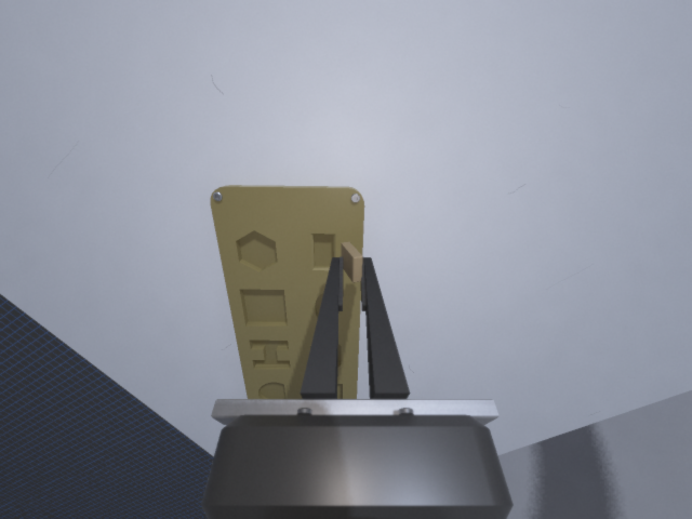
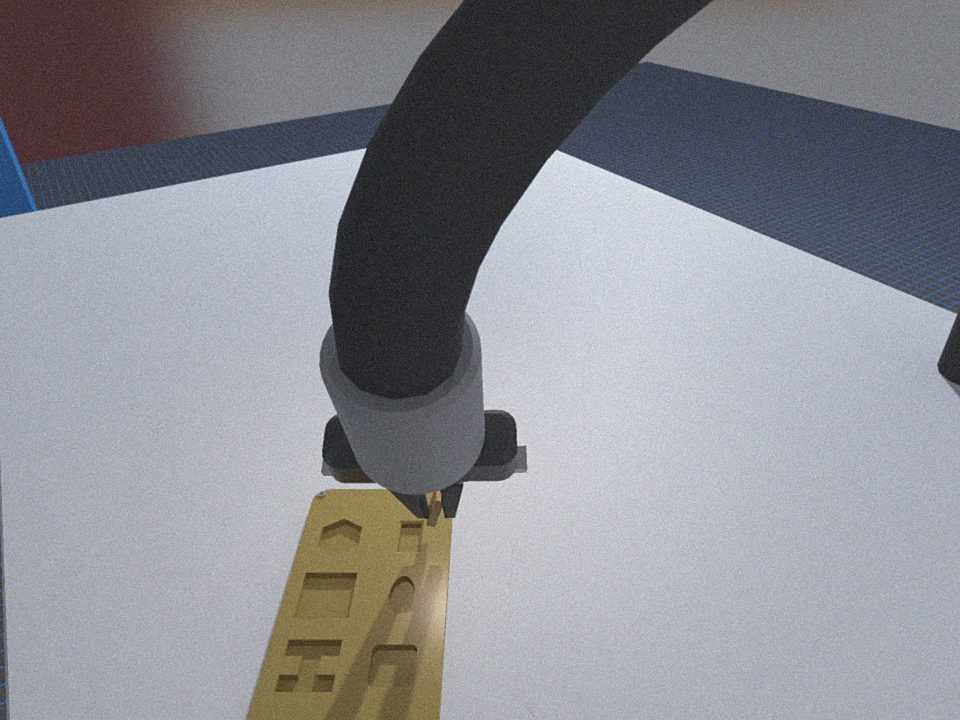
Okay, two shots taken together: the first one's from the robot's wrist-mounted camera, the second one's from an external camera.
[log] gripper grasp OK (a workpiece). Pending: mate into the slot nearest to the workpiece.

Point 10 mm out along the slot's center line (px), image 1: (322, 259)
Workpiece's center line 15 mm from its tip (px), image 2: (437, 500)
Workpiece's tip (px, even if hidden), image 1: (344, 253)
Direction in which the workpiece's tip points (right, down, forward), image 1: [-0.30, -0.40, 0.87]
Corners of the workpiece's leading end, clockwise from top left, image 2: (428, 508), (435, 509), (433, 527), (427, 525)
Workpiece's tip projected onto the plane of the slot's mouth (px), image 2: (432, 530)
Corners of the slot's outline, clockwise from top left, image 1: (312, 235), (333, 236), (333, 268), (314, 268)
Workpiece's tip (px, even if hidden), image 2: (431, 517)
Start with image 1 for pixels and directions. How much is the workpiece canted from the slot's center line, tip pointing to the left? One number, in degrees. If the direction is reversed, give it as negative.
18
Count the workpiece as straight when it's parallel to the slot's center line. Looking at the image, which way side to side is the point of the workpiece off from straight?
Left
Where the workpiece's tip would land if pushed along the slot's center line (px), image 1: (345, 246)
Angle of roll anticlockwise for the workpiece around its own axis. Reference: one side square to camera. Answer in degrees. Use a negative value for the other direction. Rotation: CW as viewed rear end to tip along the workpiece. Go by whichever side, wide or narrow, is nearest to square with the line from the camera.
-35
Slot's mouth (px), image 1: (323, 252)
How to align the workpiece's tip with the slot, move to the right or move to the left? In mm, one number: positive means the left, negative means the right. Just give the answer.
13
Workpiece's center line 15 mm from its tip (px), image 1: (353, 264)
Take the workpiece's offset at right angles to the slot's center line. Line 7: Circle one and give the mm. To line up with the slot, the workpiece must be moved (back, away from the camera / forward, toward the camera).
Back, away from the camera, 5 mm
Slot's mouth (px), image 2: (409, 535)
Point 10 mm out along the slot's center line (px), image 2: (408, 524)
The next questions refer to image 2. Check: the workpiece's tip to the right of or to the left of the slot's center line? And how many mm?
Right, 14 mm
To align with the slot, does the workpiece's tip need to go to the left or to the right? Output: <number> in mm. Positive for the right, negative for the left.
-14
